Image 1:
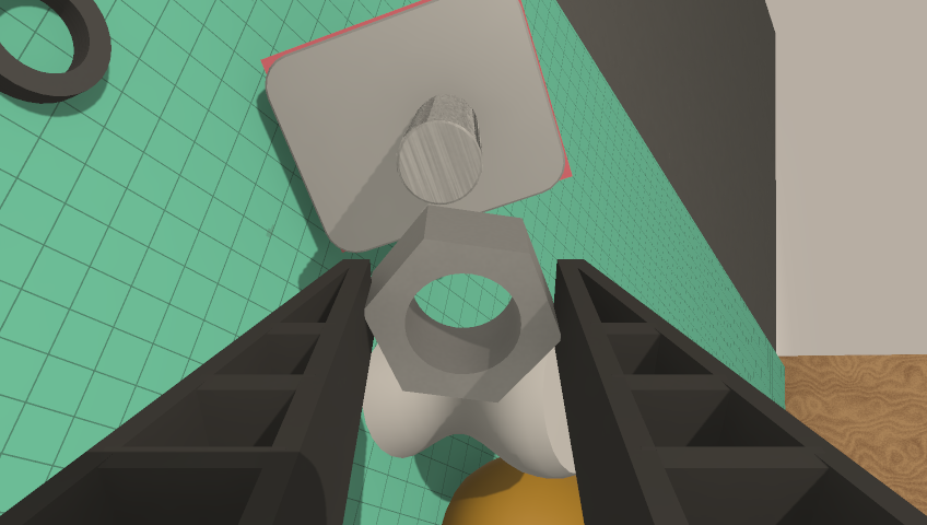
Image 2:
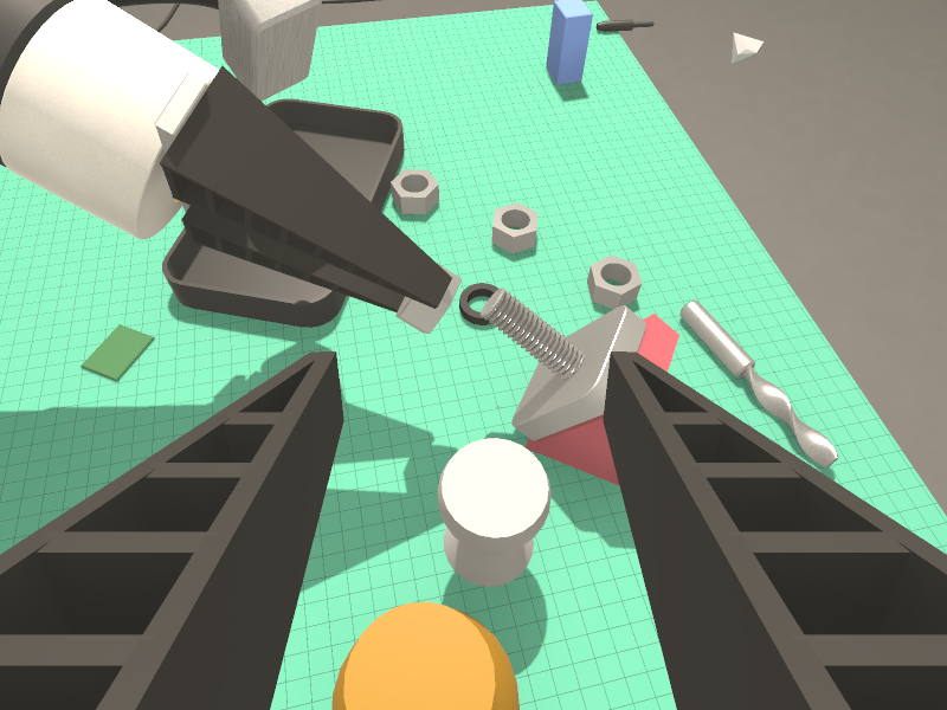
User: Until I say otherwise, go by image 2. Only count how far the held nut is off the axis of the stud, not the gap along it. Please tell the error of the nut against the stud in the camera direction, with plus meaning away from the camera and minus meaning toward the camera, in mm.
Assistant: -9 mm
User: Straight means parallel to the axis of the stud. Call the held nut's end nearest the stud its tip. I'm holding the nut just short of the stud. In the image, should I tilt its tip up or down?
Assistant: Down
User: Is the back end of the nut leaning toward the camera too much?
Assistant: Yes
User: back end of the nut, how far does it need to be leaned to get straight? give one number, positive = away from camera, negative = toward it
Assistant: +2°
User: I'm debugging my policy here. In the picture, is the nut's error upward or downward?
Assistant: Downward
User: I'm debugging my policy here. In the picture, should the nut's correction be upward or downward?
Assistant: Upward
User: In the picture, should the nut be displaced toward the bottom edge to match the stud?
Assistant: No
